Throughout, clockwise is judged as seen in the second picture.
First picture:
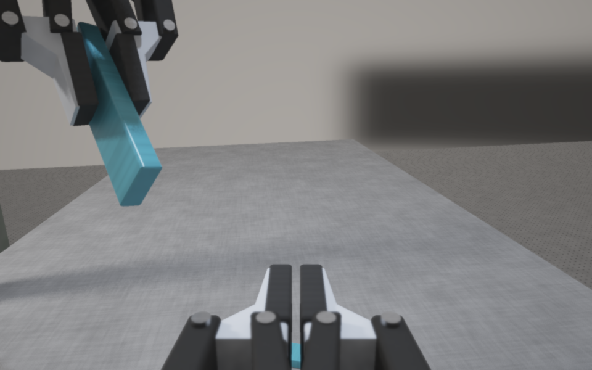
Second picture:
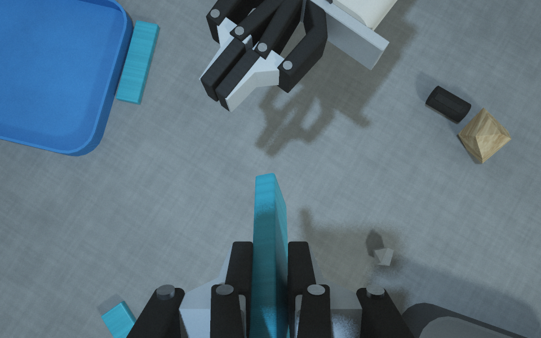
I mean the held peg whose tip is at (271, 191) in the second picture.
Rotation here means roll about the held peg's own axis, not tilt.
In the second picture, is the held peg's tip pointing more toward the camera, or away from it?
Away
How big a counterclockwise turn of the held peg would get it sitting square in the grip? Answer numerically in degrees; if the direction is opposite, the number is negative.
-15
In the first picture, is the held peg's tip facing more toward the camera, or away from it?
Toward
